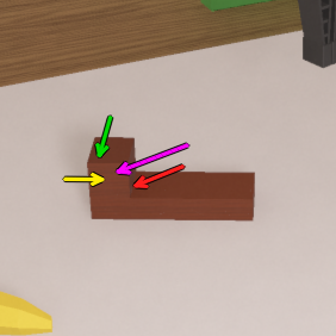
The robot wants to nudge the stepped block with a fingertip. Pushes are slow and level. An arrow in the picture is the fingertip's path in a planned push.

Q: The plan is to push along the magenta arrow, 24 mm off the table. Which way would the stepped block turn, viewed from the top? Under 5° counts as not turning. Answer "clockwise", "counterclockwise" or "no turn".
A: counterclockwise
